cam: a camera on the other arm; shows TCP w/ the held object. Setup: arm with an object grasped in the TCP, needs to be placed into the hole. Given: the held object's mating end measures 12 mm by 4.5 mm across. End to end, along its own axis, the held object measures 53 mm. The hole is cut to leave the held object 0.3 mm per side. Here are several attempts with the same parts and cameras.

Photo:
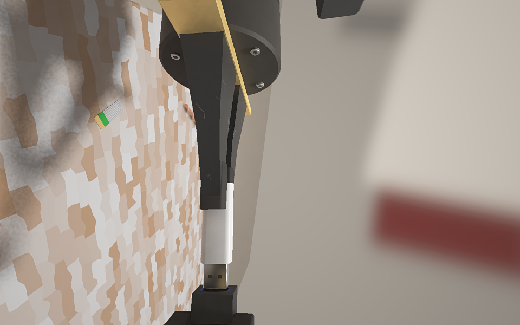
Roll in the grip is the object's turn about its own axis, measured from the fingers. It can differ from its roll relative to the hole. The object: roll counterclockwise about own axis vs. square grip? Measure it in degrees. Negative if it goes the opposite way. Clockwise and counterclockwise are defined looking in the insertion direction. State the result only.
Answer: 0.0

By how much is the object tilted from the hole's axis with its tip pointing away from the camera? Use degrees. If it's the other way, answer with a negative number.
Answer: 0.0

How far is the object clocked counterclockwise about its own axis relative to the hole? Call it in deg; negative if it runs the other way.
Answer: 0.0

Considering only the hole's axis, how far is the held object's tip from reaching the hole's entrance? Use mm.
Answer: 1.0 mm

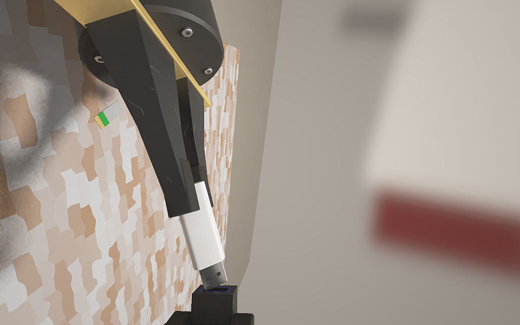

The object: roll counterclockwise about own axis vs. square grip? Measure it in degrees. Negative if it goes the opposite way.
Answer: 22.2

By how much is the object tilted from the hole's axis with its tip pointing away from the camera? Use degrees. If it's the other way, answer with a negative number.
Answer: 11.0

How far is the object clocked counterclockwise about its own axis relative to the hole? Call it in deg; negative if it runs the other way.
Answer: 23.6

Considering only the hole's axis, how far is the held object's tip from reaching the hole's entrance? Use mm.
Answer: 2.2 mm

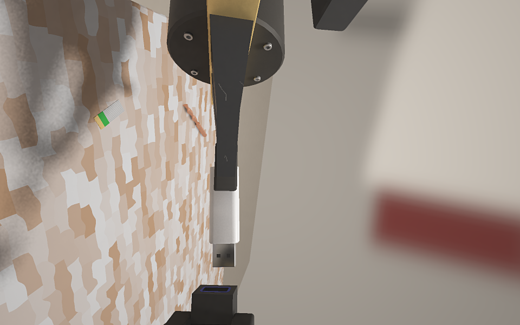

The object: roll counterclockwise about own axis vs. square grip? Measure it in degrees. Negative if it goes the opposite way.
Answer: -14.9

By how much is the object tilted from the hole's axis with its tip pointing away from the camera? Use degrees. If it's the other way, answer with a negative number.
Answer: 0.1

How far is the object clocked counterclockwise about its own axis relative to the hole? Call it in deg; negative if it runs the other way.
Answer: 0.5

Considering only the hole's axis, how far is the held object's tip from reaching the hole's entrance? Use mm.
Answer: 10.5 mm

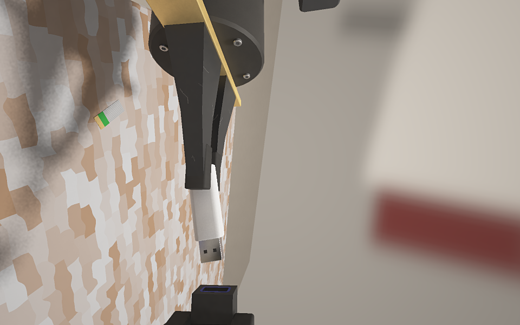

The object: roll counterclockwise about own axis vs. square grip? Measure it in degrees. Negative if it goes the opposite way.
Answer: -0.3

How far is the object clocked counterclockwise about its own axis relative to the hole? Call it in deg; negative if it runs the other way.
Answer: -1.1

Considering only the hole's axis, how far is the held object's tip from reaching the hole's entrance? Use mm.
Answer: 12.1 mm

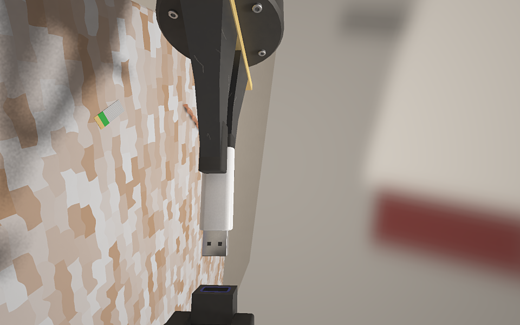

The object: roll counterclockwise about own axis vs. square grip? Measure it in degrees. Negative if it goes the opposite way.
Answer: 1.5

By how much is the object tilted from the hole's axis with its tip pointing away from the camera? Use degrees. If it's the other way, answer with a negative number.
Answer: 0.1

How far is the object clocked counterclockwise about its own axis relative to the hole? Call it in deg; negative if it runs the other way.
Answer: 1.5

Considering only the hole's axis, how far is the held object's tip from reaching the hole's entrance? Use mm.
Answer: 18.4 mm

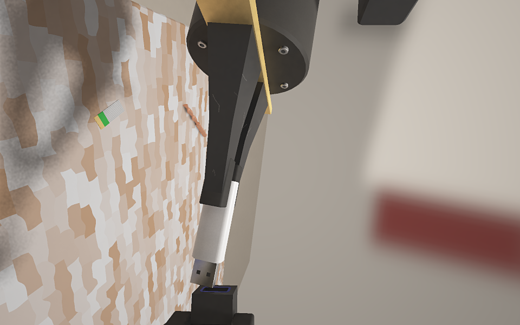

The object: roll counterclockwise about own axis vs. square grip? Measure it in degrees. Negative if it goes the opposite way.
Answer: 0.0

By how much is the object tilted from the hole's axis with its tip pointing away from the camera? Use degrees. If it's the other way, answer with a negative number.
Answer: 2.9

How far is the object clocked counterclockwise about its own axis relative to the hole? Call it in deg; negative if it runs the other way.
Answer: -2.4

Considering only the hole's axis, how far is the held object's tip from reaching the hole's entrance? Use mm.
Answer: 3.4 mm
